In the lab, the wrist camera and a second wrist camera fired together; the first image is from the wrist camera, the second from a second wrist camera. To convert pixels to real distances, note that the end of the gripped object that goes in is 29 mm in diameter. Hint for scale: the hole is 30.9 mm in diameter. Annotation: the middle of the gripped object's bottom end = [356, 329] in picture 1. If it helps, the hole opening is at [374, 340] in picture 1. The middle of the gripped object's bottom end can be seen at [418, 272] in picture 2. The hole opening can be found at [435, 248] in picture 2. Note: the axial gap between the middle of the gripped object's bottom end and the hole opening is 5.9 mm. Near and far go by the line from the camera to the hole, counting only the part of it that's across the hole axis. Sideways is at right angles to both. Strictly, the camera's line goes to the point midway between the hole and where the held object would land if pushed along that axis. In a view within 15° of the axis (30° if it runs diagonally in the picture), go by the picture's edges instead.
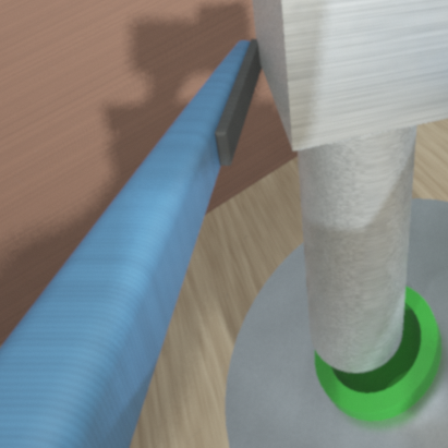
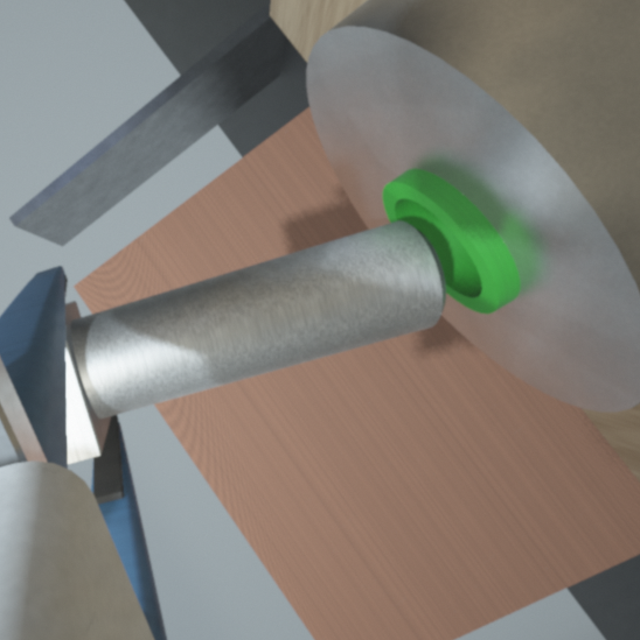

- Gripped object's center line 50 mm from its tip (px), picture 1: [356, 213]
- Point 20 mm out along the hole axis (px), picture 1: [352, 303]
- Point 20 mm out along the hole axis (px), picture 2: [364, 294]
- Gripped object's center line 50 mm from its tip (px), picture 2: [229, 327]
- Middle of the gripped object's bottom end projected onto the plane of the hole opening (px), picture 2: [439, 259]
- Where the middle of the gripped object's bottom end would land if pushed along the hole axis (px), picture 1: [362, 339]
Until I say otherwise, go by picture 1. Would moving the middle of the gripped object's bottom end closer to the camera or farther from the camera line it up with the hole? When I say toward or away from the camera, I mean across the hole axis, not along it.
Closer
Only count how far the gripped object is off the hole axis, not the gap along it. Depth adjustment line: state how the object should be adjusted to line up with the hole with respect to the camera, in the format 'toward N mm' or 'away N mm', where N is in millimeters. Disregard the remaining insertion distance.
toward 2.8 mm
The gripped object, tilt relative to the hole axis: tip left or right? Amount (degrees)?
Left, 18 degrees
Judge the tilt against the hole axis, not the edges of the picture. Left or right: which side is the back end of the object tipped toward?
Right
